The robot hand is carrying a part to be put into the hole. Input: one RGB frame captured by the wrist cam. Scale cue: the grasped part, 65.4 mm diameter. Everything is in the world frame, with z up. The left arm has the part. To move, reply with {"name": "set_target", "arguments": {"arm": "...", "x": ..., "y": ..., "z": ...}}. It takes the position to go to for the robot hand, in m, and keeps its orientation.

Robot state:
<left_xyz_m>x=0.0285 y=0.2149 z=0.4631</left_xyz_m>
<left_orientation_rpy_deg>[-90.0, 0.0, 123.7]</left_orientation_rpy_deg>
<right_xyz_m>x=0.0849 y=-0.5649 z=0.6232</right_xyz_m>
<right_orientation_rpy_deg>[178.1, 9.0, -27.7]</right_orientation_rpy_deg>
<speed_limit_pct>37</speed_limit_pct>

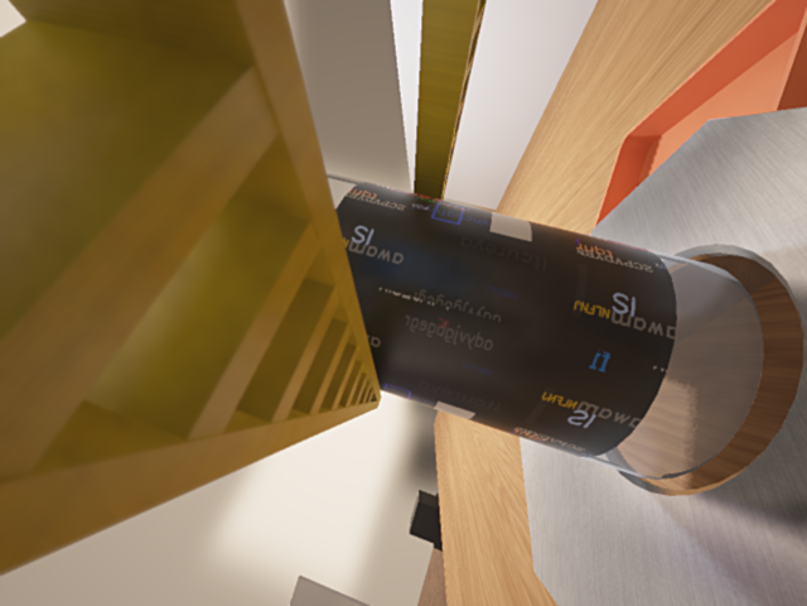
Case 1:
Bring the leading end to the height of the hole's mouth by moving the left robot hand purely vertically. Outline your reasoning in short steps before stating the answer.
Now at x=0.0285 y=0.2149 z=0.4631
Move by x=0.0000 y=0.0000 z=-0.0003
x: 0.0285 + 0.0000 = 0.0285
y: 0.2149 + 0.0000 = 0.2149
z: 0.4631 - 0.0003 = 0.4628
Final answer: {"name": "set_target", "arguments": {"arm": "left", "x": 0.0285, "y": 0.2149, "z": 0.4628}}
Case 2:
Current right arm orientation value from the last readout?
[178.1, 9.0, -27.7]
